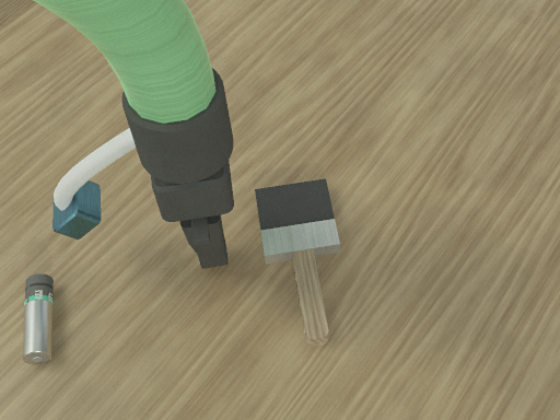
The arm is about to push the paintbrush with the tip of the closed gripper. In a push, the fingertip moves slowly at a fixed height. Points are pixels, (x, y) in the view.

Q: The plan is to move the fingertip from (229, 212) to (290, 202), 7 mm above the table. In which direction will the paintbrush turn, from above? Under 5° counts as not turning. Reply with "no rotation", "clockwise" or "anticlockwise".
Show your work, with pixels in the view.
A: In the view, it goes mostly right.
The center of mass is at (300, 243).
The push's line passes above the center of mass.
Pushing right, above the center of mass, turns it clockwise.
Answer: clockwise
